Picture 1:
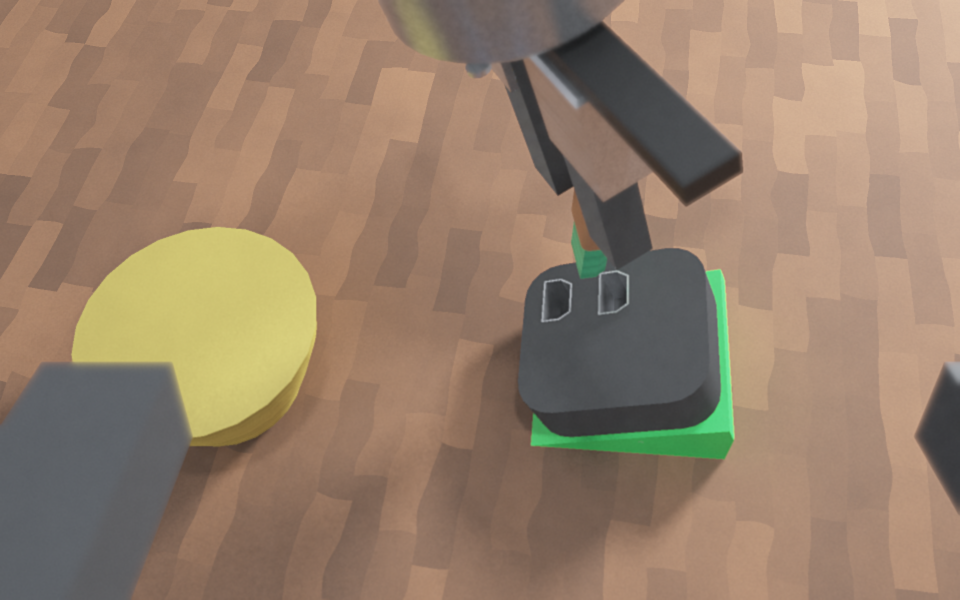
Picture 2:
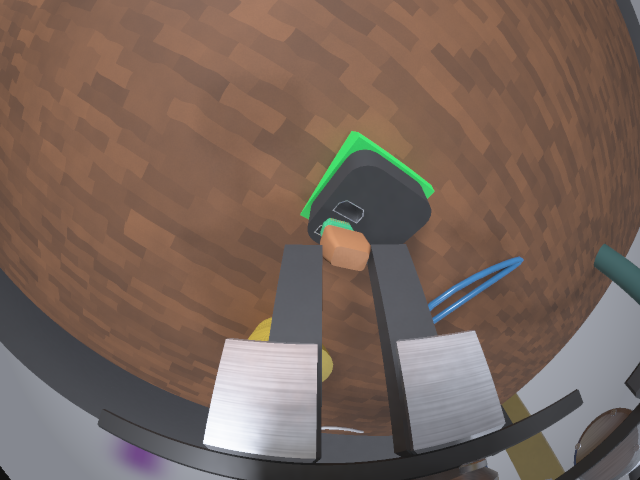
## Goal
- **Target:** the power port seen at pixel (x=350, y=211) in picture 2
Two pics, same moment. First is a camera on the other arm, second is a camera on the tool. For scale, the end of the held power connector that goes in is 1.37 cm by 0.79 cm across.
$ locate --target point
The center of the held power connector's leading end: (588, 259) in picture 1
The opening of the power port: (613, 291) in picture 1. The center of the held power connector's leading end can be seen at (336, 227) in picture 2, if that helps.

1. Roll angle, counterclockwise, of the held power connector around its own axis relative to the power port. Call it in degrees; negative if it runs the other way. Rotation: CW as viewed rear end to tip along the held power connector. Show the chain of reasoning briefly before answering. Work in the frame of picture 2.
Across its tip, its midline runs from (322, 224) to (350, 231)
Matched to the power port, that would run from (324, 220) to (348, 234)
So it's rolled about 15° counterclockwise
So: 15
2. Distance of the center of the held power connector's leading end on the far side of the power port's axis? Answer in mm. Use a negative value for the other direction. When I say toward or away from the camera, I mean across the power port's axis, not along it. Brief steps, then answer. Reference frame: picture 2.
Picture 2: tip at (336, 227), power port at (350, 211)
Picture 1: tip at (588, 259), power port at (613, 291)
Let g be the gap along the axis, d the offset away from picture 2's camera, and s the offset to the right in picture 2
s ≈ -6.6 mm
In picture 2 it looks 7.7 mm out along the axis: 0.61 g + 0.79 d + 0.03 s = 7.7
In picture 1 it looks -2.2 mm across the axis (right is positive): -0.98 d + 0.19 s = -2.2
Solving: g = 11.7 mm, d = 1.0 mm
So: 1.0
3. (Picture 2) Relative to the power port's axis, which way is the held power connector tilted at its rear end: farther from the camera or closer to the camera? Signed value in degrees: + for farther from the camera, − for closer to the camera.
-22
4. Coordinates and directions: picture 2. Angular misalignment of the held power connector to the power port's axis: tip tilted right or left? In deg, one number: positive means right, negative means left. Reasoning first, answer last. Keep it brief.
Tip at (336, 227)
30 mm back along its center line: (348, 255)
If it were straight, that would be at (334, 279)
The difference has a component of 13.9 px right
At about 2.67 px/mm, that's 13.9 / 2.67 = 5.2 mm
Its rear end leans asin(5.2 / 30) = 10° that way, so its tip points left
So: -10
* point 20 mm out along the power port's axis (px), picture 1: (594, 255)
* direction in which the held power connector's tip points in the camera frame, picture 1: [0.00, 0.58, 0.82]
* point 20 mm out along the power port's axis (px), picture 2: (351, 238)
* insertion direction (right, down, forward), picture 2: [0.06, -0.66, 0.75]
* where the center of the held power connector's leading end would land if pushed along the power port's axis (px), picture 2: (337, 212)
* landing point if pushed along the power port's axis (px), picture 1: (599, 280)
